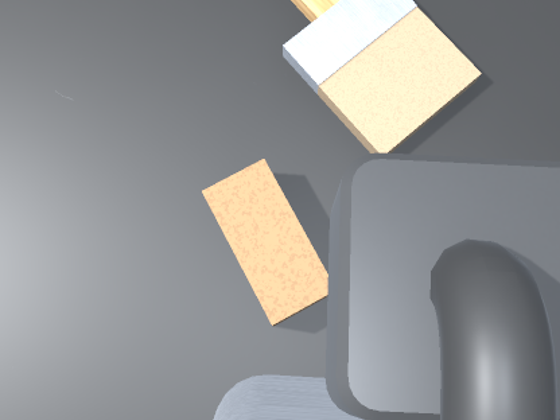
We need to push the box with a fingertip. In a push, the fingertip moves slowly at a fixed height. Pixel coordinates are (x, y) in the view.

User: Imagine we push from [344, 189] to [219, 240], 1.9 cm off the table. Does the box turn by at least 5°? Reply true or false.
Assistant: true
